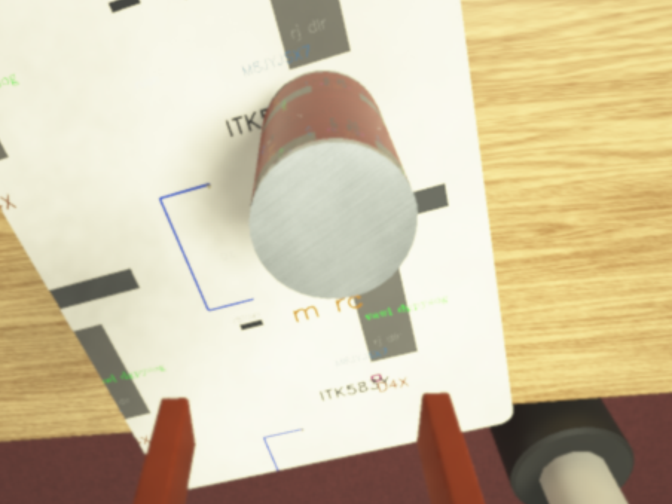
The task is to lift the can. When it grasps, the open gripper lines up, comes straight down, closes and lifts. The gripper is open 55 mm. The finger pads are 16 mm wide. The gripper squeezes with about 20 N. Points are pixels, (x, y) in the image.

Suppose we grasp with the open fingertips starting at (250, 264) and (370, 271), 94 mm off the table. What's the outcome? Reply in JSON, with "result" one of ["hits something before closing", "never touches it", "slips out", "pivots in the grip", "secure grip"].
{"result": "slips out"}
